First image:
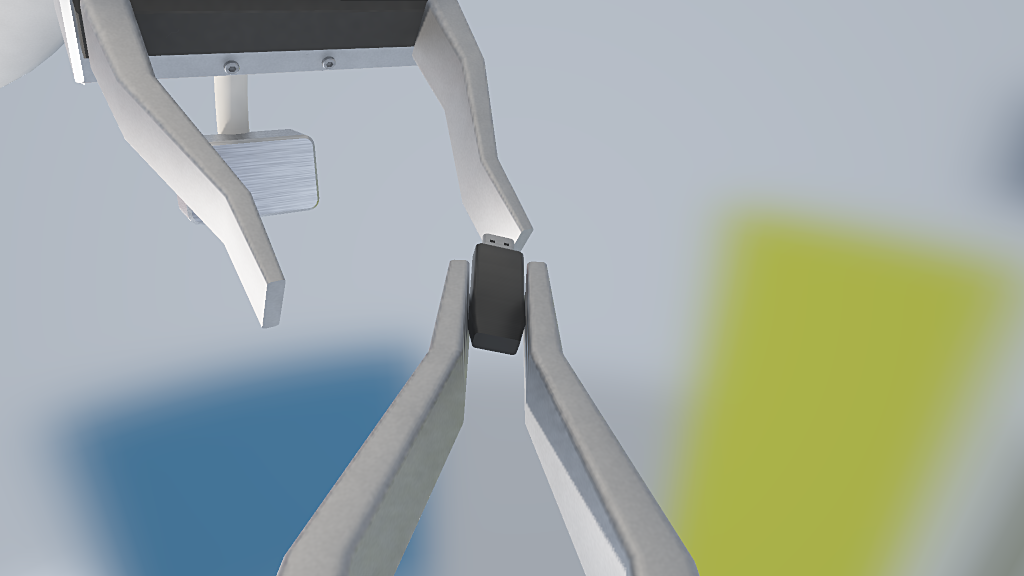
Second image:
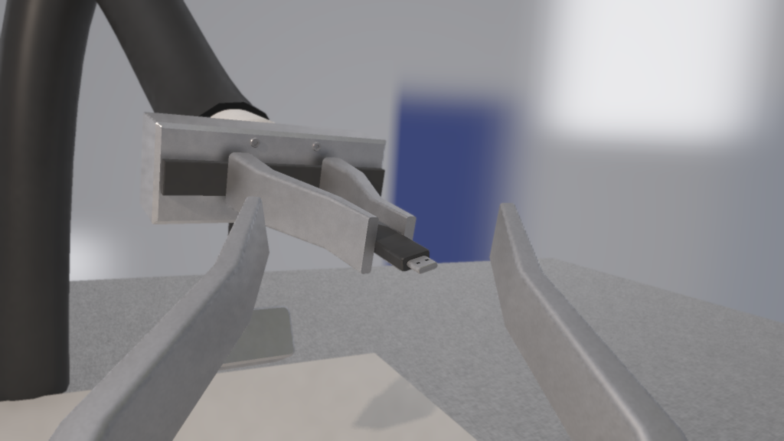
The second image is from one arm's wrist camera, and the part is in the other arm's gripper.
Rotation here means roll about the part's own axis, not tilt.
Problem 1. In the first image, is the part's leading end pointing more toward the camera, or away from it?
Away

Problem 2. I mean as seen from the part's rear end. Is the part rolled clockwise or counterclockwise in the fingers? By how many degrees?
Clockwise, 13 degrees

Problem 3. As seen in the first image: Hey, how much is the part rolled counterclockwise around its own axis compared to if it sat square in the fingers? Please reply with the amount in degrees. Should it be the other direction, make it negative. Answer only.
-13

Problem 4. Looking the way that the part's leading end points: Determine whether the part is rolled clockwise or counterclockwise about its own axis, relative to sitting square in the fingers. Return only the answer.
Clockwise
